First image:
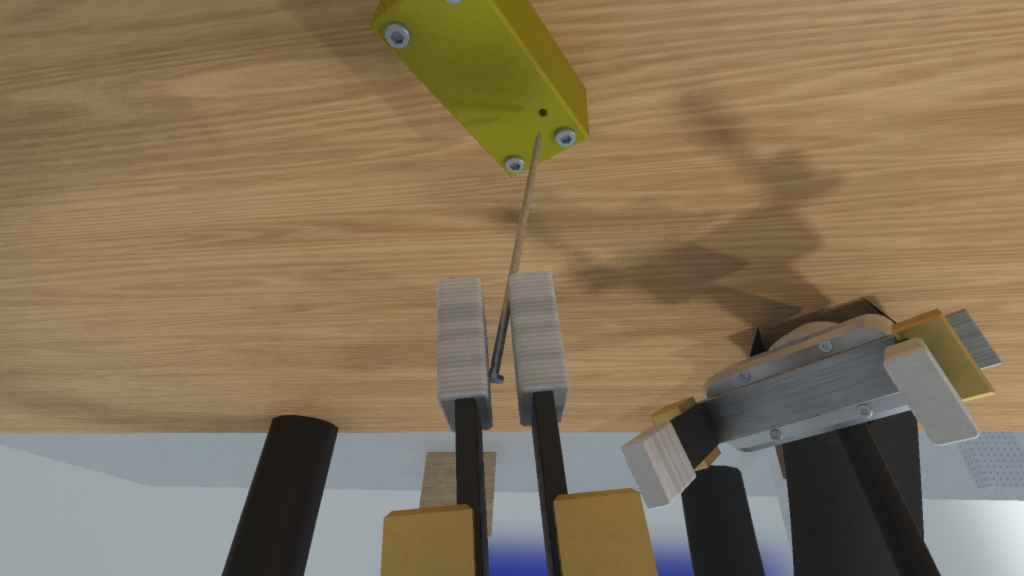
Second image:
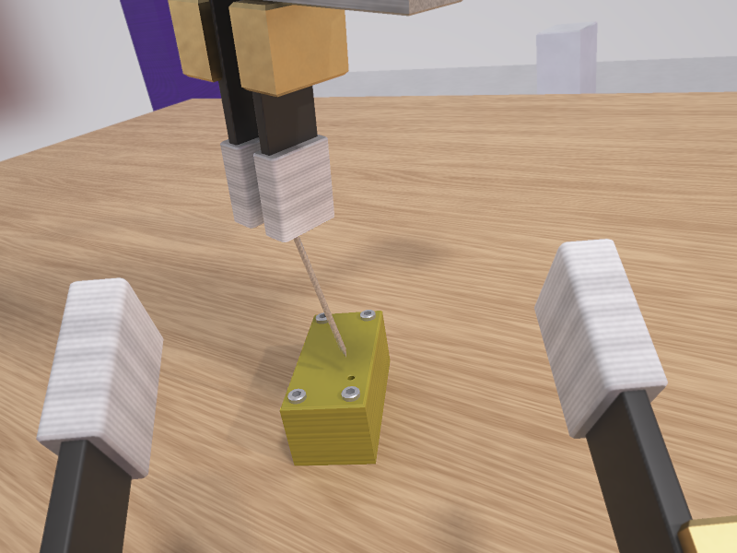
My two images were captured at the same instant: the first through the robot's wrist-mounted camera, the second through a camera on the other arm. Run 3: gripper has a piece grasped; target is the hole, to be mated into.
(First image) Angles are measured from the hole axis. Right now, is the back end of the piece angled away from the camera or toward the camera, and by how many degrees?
Away from the camera, 6.6 degrees
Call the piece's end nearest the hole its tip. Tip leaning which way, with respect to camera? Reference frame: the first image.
Toward the camera.
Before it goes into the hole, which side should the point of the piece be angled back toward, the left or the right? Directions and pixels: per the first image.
It should be angled back toward the left.
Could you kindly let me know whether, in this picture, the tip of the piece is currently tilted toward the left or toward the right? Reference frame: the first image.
The tip is tilted toward the right.
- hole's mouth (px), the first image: (542, 113)
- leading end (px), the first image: (540, 131)
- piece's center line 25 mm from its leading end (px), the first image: (527, 200)
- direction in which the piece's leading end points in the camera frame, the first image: [0.17, -0.88, 0.45]
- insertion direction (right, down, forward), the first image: [0.04, -0.83, 0.56]
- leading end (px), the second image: (346, 357)
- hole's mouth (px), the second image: (351, 377)
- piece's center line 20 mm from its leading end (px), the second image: (327, 311)
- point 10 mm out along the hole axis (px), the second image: (346, 354)
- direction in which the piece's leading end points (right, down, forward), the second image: [0.31, 0.84, 0.44]
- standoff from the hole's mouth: 8.7 mm
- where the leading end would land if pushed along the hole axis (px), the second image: (349, 376)
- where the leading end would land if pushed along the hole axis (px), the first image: (540, 112)
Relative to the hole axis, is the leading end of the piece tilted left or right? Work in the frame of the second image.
right
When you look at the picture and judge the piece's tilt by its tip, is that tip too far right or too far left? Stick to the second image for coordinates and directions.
The tip is too far right.
